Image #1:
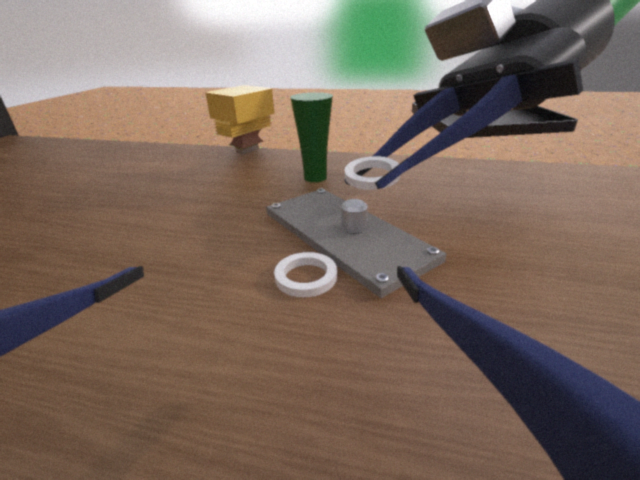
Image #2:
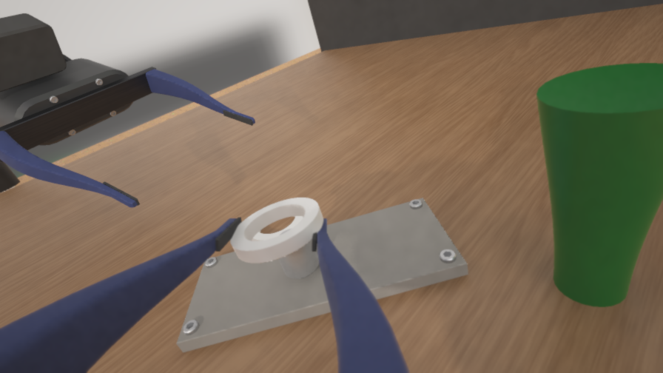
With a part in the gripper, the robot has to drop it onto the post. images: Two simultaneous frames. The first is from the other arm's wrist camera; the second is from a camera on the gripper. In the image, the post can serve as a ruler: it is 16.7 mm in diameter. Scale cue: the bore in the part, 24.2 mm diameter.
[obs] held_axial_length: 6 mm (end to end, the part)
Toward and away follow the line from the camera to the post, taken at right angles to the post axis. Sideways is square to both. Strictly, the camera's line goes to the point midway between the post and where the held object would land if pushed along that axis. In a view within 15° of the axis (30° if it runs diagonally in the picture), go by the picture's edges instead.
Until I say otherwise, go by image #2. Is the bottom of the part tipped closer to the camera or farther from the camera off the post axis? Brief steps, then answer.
If it were straight, the part would be seen about 57° from end-on
It's seen about 64° from end-on
Its tail end leans 64 - 57 = 7° farther from the camera, so its bottom points closer to the camera
So: Closer
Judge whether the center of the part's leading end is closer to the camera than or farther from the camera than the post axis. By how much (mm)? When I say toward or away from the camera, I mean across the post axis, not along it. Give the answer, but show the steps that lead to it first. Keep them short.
Image #2: bottom at [280, 233], post at [289, 237]
Image #1: bottom at [372, 176], post at [354, 203]
Let g be the gap along the axis, d the offset away from image #2's camera, and s the offset to the right in image #2
s ≈ -3.0 mm
In image #2 it looks 2.7 mm out along the axis: 0.83 g + 0.56 d + 0.01 s = 2.7
In image #1 it looks 17.0 mm out along the axis: 0.9 g - 0.36 d + 0.25 s = 17.0
Solving: g = 13.6 mm, d = -15.3 mm
So: Closer, 15.3 mm
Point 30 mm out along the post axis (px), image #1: [354, 157]
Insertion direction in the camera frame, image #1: [0.03, 0.86, 0.51]
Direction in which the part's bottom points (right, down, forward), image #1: [0.09, 0.80, 0.59]
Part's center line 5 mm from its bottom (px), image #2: [275, 222]
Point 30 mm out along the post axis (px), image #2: [265, 178]
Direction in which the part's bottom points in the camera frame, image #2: [0.31, 0.87, 0.38]
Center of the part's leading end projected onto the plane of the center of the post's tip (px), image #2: [291, 260]
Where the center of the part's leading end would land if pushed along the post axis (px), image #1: [371, 196]
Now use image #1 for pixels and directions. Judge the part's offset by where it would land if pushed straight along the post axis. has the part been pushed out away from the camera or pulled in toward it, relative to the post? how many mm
pushed out away from the camera, 11.1 mm
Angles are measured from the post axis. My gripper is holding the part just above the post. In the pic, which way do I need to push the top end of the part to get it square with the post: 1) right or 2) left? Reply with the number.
1
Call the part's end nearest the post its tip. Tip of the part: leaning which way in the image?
Right
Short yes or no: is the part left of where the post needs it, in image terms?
No
